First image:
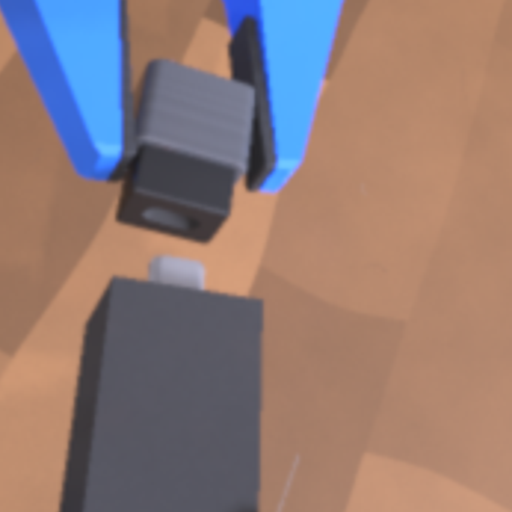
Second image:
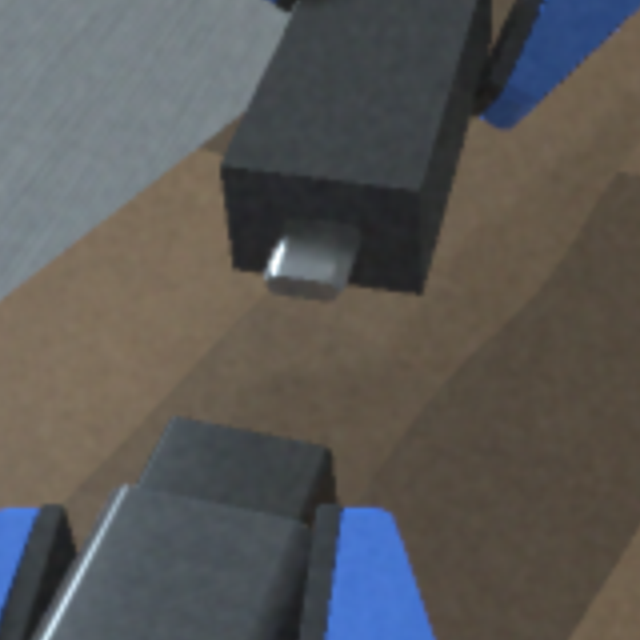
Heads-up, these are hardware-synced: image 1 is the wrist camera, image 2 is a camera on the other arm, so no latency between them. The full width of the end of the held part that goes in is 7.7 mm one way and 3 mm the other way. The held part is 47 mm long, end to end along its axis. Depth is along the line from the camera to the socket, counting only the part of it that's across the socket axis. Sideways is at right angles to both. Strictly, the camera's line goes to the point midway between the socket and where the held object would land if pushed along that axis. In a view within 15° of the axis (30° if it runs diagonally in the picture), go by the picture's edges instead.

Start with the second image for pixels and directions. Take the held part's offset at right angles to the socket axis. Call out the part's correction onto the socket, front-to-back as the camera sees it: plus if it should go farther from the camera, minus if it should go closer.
+9 mm
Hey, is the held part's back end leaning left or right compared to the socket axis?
left
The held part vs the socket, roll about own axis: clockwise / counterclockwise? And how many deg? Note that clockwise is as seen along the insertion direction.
counterclockwise, 1 degree
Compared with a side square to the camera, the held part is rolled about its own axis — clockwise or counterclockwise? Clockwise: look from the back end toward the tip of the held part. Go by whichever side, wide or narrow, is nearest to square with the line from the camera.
clockwise
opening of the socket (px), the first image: [172, 219]
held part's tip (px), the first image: [177, 262]
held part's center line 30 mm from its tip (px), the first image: [158, 495]
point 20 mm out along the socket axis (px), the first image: [150, 346]
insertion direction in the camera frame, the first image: [0.01, -0.75, 0.66]
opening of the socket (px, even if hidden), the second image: [256, 466]
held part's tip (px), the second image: [301, 288]
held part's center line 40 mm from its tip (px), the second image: [398, 26]
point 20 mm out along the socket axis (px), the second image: [330, 298]
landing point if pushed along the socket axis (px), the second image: [252, 394]
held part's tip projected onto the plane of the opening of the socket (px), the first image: [189, 186]
